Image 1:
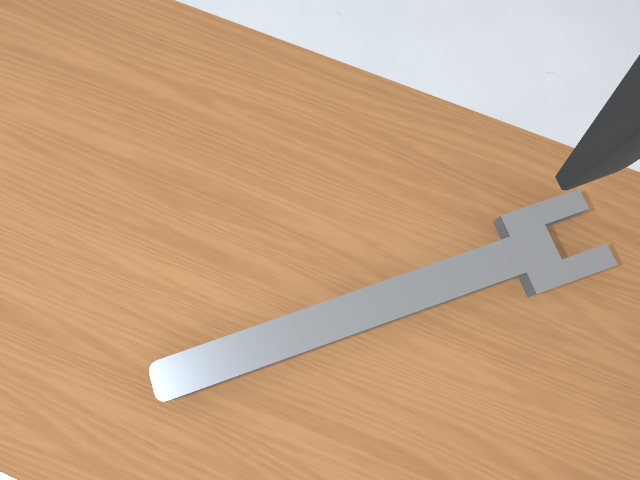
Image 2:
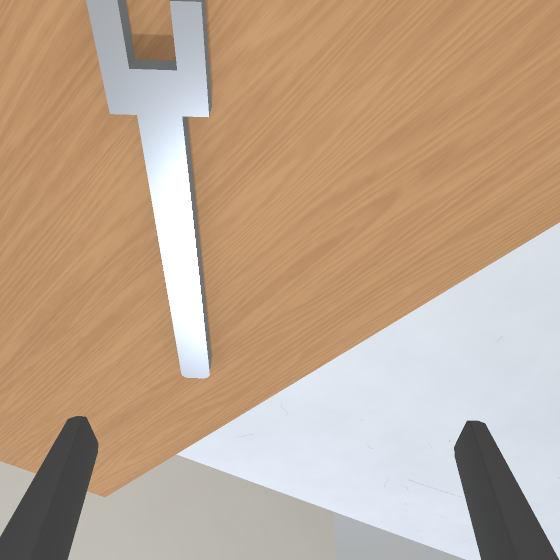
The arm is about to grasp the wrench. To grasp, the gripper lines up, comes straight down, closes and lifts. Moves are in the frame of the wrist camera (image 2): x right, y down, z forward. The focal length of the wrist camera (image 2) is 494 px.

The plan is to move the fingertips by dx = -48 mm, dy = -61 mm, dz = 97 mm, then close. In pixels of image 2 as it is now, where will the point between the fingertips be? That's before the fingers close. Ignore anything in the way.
[172, 231]

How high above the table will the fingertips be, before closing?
13 mm

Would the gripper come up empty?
Yes.
